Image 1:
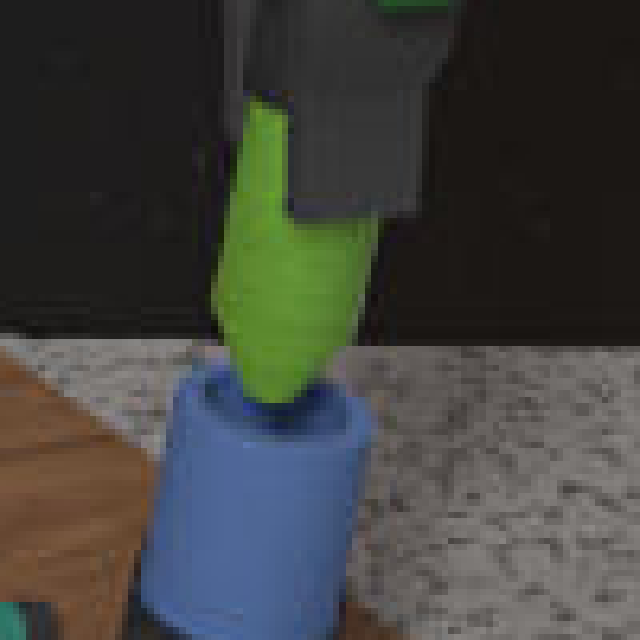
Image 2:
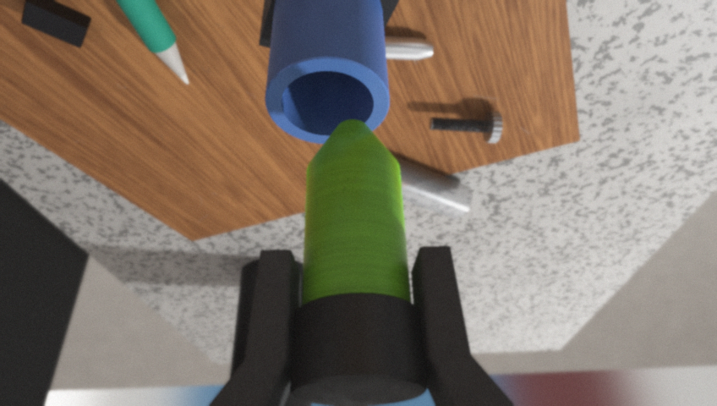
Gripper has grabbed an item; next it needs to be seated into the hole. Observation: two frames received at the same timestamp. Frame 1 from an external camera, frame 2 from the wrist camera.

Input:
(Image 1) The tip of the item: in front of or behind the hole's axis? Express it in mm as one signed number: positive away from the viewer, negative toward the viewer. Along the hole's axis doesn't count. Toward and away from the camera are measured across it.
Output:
-8
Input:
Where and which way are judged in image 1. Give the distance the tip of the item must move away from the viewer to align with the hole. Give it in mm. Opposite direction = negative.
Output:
8
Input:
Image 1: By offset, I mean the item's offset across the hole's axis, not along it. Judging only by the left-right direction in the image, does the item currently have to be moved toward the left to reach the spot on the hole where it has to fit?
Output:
No
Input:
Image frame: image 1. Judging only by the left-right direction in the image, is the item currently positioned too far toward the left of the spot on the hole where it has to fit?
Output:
Yes
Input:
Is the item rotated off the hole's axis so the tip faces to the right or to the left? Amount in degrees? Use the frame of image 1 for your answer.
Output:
right, 0.2°
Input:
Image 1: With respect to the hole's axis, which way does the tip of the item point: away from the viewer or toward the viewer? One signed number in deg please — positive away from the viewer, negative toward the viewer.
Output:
0.1
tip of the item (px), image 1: [270, 391]
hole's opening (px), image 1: [275, 404]
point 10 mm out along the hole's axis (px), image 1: [285, 352]
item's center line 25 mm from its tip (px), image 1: [295, 258]
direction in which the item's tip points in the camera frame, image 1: [-0.14, 0.94, 0.31]
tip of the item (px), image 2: [352, 130]
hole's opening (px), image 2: [327, 105]
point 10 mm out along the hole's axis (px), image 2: [327, 132]
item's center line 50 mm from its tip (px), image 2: [356, 296]
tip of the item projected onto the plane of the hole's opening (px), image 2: [352, 115]
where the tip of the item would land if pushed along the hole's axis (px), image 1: [264, 421]
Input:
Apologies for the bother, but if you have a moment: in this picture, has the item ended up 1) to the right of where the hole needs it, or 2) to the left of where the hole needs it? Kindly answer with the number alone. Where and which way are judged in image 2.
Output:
1
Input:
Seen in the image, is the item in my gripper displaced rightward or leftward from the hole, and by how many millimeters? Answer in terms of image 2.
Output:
Rightward, 7 mm
